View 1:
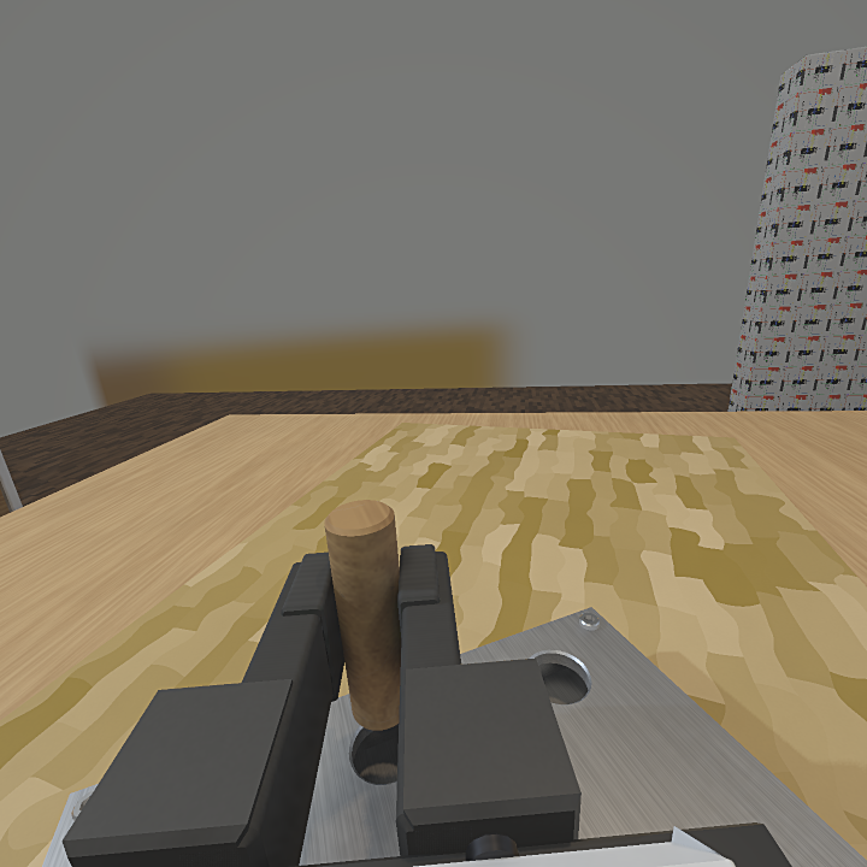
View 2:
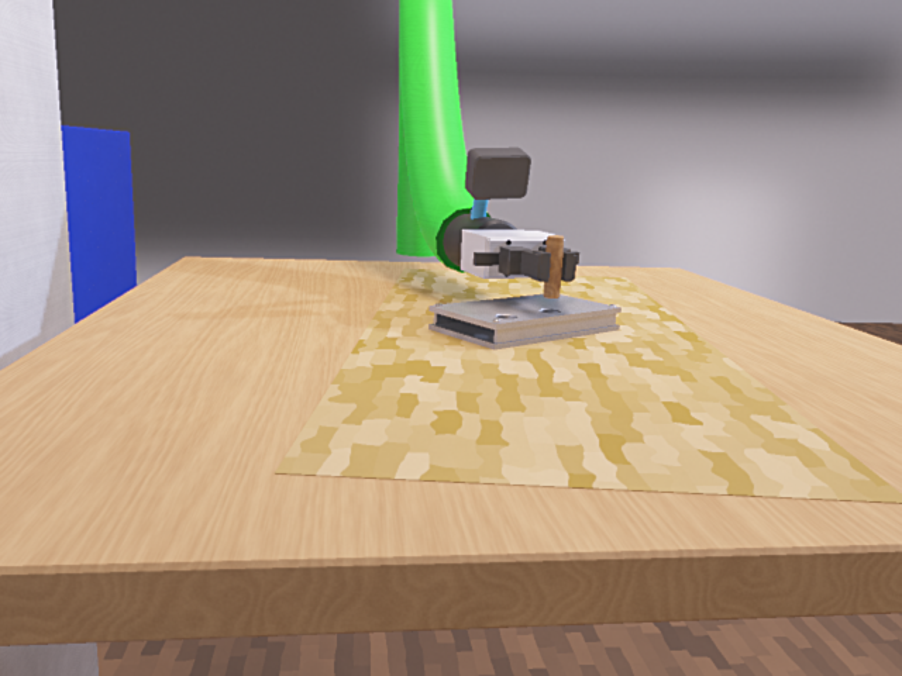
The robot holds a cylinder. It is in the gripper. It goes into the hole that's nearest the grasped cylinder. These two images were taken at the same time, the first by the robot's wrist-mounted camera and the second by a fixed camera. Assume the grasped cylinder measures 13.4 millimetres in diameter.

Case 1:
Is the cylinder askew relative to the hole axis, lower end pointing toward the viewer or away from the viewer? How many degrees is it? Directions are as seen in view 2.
0 deg
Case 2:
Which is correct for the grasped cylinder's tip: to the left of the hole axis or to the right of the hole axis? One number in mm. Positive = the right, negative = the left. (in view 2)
0.4
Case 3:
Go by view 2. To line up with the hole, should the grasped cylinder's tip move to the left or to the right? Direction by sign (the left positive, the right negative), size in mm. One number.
0.4
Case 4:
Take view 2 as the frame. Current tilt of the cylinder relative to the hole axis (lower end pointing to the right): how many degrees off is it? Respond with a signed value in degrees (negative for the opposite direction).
0
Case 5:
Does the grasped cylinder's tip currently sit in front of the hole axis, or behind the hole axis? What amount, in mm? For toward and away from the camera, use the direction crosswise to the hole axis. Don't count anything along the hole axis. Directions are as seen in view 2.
In front, 0.7 mm
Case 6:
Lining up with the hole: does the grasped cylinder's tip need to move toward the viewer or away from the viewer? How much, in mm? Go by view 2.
Away, 0.7 mm
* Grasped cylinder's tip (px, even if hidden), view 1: (382, 705)
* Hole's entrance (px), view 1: (386, 744)
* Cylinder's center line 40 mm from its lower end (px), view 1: (363, 551)
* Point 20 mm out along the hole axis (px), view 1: (378, 678)
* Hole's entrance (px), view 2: (549, 311)
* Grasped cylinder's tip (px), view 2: (551, 297)
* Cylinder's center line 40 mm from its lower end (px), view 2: (554, 246)
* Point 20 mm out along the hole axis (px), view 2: (551, 286)
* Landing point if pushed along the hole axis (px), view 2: (550, 311)
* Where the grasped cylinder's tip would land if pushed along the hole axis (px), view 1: (386, 741)
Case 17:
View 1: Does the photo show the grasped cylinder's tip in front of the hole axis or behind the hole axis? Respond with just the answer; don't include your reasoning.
Behind
